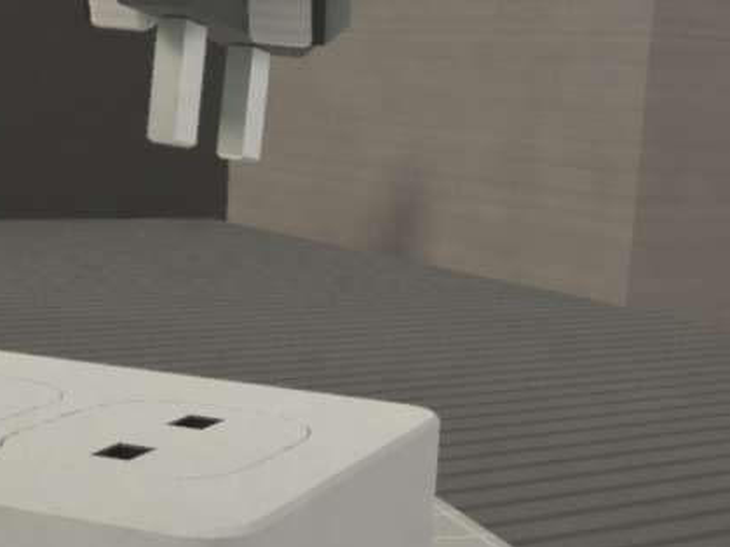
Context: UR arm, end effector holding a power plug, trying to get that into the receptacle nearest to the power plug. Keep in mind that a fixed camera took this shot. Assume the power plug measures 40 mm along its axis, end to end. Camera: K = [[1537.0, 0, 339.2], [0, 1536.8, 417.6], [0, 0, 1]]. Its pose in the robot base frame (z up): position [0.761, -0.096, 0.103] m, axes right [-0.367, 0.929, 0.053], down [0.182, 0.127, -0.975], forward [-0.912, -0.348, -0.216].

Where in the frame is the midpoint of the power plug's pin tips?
[206, 152]
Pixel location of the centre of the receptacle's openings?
[161, 436]
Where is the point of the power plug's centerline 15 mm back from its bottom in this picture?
[217, 43]
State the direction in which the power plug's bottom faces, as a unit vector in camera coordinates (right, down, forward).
[-0.11, 0.99, 0.11]
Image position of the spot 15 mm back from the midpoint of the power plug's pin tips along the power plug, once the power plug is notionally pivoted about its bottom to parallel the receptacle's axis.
[210, 42]
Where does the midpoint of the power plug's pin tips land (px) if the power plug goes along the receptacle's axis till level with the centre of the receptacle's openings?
[196, 436]
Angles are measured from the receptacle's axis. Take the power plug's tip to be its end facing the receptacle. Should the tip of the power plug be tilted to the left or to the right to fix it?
The tip should be tilted to the right.
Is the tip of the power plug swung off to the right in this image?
No.
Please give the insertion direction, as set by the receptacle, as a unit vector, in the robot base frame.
[0.00, 0.00, -1.00]
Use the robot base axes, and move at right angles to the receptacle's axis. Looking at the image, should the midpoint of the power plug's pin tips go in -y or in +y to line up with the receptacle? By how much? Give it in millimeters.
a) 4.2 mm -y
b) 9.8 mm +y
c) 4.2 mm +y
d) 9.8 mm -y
a
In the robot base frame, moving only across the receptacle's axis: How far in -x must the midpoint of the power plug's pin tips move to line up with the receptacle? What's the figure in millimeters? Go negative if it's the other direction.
-2.9
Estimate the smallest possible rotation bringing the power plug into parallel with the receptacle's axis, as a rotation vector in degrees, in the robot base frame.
[1, 7, 0]
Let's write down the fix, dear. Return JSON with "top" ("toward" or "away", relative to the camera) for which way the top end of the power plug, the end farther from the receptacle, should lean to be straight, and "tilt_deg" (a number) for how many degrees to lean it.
{"top": "toward", "tilt_deg": 6}
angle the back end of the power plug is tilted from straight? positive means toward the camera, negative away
-6°
